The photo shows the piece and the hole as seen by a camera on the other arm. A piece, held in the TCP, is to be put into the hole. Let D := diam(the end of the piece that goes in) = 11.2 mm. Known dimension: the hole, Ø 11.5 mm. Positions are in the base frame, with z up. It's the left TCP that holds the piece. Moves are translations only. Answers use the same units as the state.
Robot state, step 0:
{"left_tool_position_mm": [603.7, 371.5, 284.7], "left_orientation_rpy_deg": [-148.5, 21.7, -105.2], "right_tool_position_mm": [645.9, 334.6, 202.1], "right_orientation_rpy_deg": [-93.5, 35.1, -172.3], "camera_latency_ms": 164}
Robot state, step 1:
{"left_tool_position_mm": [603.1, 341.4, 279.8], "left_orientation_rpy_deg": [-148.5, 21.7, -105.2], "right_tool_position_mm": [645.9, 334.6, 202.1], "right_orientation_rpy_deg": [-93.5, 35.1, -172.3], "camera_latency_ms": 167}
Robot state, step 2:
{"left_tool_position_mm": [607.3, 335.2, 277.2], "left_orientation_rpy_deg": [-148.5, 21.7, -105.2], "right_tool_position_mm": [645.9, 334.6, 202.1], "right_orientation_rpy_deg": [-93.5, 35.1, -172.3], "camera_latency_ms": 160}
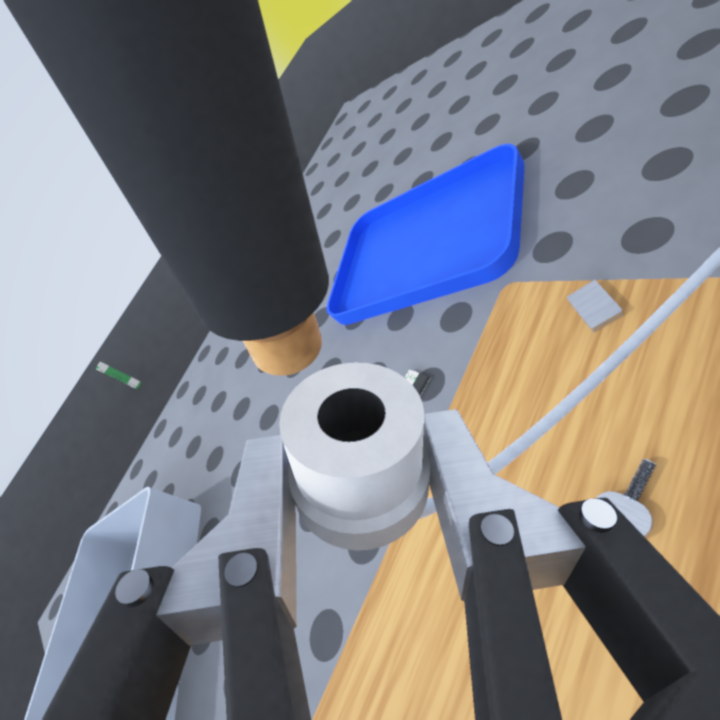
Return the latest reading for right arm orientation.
[-93.5, 35.1, -172.3]
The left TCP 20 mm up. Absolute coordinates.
[607.3, 335.2, 297.2]
